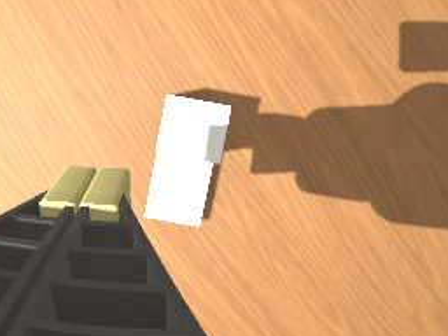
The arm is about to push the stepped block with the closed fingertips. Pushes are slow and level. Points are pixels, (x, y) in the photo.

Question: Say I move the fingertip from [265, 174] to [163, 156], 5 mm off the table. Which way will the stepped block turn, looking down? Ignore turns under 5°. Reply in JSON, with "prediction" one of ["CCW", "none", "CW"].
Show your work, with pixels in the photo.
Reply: In the photo, it goes mostly left.
The center of mass is at [187, 145].
The push's line passes below the center of mass.
Pushing left, below the center of mass, turns it clockwise.
Answer: {"prediction": "CW"}
